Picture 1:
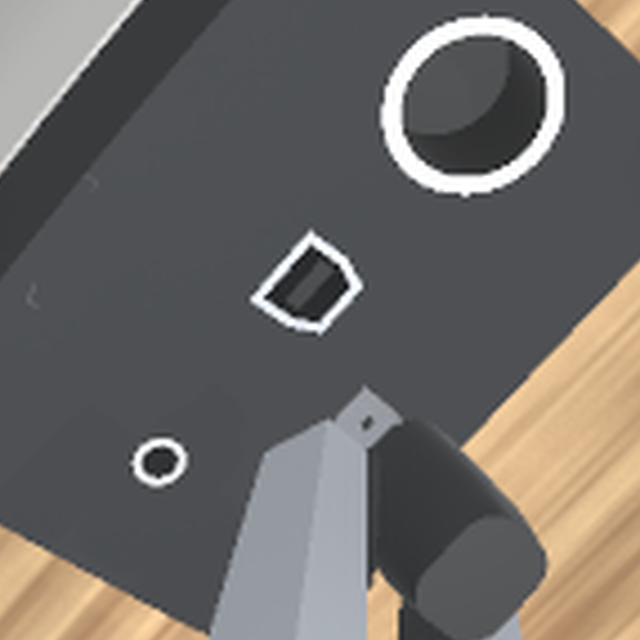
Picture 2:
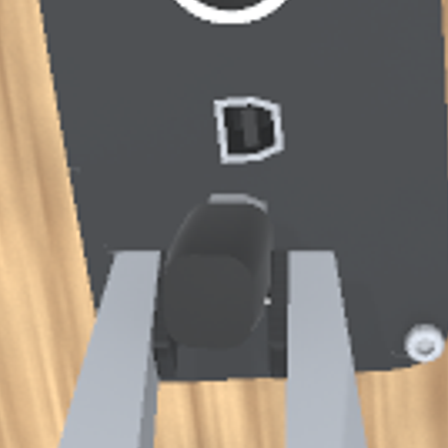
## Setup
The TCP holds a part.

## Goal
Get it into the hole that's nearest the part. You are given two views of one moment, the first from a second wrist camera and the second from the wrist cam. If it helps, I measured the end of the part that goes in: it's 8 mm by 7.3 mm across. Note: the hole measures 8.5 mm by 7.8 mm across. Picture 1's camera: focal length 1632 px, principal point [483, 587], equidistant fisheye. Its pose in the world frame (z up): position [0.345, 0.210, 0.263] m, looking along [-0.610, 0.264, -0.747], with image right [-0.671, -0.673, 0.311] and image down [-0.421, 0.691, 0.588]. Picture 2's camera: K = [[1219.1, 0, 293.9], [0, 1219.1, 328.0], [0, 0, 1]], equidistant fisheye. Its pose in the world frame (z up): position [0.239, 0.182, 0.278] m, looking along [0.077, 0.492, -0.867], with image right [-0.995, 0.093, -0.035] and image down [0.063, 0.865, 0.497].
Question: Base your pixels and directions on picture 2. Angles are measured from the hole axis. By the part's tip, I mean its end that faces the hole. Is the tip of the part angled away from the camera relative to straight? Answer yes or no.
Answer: yes

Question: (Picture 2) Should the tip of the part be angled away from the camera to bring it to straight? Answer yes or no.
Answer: no

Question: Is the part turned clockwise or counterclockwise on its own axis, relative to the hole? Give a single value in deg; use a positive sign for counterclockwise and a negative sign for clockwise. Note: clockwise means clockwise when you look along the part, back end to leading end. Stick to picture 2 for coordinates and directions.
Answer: -5

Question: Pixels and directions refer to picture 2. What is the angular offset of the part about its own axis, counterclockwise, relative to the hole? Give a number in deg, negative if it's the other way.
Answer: -5

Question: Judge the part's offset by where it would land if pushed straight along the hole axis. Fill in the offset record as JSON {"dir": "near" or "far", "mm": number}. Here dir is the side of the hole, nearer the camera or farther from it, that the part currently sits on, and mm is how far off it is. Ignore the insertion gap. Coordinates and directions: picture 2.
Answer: {"dir": "far", "mm": 2.4}

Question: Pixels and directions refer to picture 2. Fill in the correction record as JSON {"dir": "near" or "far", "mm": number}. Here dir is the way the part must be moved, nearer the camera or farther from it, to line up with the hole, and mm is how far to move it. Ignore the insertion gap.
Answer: {"dir": "near", "mm": 2.4}

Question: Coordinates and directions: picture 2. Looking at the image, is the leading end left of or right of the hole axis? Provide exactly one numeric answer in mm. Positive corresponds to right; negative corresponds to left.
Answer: 1.0
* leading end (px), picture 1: [361, 434]
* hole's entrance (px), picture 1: [311, 288]
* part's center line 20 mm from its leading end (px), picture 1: [432, 520]
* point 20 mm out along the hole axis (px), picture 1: [353, 370]
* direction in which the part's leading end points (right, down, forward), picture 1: [-0.39, -0.48, 0.79]
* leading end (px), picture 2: [239, 221]
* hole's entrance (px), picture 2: [249, 129]
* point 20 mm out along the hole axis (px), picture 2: [240, 178]
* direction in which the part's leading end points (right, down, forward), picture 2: [0.07, -0.37, 0.93]
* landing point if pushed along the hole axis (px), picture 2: [253, 144]
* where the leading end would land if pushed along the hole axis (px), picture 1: [298, 305]
